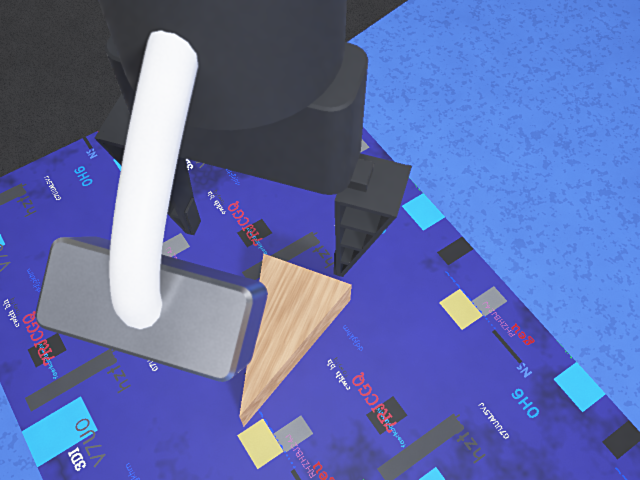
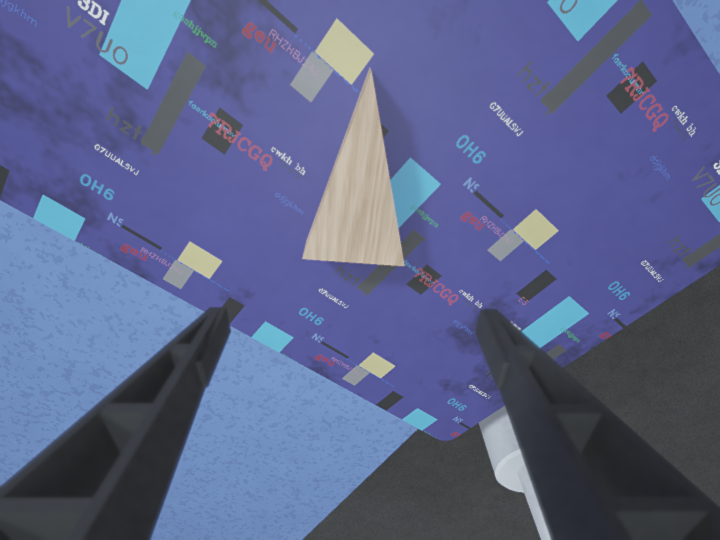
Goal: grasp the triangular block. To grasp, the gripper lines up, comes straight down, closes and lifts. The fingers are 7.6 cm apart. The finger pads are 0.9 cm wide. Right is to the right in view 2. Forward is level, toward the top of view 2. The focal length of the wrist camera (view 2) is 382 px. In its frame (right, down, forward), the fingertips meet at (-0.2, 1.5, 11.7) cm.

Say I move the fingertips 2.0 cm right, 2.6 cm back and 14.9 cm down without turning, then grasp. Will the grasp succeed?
No.

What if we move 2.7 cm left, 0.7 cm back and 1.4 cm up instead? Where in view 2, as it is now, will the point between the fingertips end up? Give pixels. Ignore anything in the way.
(257, 372)

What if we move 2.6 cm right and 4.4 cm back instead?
(425, 413)

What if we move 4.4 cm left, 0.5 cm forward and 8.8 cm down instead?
(264, 199)

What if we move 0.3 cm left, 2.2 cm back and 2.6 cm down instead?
(347, 321)

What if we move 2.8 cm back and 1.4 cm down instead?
(354, 353)

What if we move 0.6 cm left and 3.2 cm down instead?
(337, 265)

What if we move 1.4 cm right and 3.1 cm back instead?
(395, 387)
